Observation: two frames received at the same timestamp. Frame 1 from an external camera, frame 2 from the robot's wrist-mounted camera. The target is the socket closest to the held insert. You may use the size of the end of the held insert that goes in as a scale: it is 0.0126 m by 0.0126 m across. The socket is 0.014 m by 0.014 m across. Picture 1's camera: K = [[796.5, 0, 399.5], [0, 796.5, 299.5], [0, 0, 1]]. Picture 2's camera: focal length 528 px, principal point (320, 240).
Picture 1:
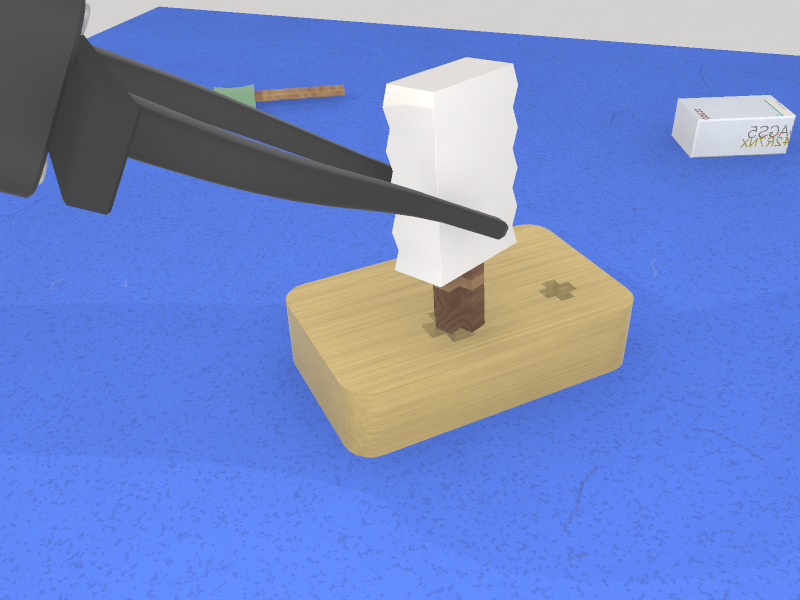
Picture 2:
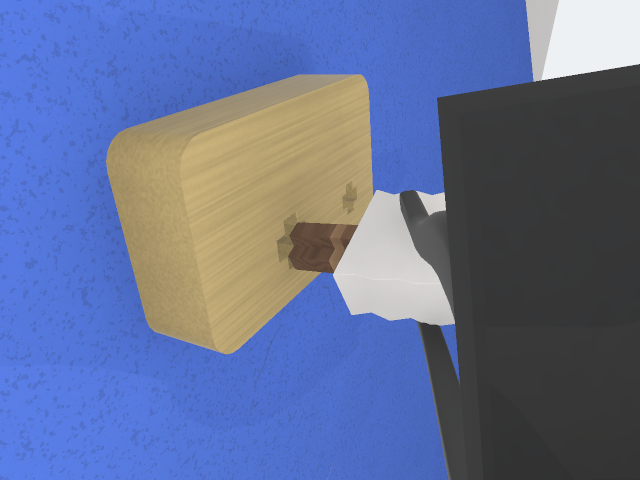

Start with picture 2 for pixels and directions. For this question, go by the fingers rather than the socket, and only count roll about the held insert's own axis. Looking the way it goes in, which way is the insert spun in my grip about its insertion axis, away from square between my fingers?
Counterclockwise
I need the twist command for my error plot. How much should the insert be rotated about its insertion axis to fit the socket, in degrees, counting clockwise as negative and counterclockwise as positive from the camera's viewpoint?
-21°
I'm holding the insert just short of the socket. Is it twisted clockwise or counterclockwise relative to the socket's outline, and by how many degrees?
Counterclockwise, 21 degrees.
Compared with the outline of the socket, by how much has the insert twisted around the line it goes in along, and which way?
Anticlockwise, 21°.
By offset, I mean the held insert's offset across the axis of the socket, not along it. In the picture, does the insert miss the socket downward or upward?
It misses downward in the picture.
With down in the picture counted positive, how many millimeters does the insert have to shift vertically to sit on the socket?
-1 mm
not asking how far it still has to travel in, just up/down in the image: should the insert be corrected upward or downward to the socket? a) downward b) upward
b
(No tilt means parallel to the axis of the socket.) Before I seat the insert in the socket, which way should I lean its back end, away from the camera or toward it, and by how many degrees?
Away from the camera, by 3 degrees.
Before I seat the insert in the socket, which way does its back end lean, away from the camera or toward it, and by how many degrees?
Toward the camera, by 3 degrees.
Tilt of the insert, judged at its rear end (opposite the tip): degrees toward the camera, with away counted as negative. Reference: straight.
3°
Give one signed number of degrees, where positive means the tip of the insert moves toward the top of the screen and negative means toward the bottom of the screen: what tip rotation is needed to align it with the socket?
5
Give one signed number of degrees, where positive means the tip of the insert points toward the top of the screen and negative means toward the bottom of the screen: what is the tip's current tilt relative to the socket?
-5
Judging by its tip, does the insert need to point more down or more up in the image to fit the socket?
up
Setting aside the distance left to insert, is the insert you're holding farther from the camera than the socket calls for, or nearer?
Farther
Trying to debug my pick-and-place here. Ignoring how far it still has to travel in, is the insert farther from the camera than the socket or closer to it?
Farther
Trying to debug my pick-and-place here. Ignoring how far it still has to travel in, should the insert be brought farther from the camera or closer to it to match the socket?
Closer
